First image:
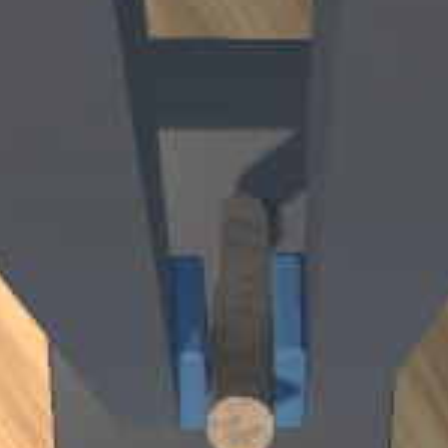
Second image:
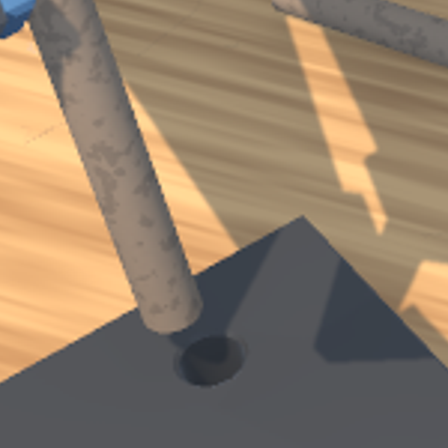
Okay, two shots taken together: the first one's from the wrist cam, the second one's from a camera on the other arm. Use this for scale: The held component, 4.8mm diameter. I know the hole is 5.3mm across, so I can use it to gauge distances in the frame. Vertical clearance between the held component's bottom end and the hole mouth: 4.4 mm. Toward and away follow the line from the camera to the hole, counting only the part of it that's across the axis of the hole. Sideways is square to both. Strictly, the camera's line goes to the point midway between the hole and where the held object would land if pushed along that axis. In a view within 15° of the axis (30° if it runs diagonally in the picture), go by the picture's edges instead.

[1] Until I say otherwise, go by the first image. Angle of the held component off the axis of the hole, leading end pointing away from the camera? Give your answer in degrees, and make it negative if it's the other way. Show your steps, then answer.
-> If it were straight, the held component would be seen about 22° from end-on
It's seen about 18° from end-on
Its tail end leans 22 - 18 = 4° toward the camera, so its leading end points away from the camera
So: 4
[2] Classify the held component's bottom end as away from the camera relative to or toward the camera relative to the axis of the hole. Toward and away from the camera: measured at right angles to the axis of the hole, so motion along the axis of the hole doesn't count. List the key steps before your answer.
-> The first image: leading end at (242, 219), hole at (253, 226)
The second image: leading end at (172, 310), hole at (210, 357)
Let g be the gap along the axis, d the offset away from the first image's camera, and s the offset to the right in the first image
s ≈ -1.0 mm
In the first image it looks -0.6 mm out along the axis: 0.38 g + 0.93 d + 0.01 s = -0.6
In the second image it looks 4.4 mm out along the axis: 0.68 g - 0.7 d + 0.23 s = 4.4
Solving: g = 4.3 mm, d = -2.4 mm
So: Toward
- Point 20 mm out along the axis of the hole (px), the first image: (256, 320)
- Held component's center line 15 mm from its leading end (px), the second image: (120, 170)
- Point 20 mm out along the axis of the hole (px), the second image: (154, 181)
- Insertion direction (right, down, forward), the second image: [0.05, 0.71, 0.70]
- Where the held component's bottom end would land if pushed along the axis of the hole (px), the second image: (184, 346)
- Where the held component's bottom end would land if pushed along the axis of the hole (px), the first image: (242, 201)
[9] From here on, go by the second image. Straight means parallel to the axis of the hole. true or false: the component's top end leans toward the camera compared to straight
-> false
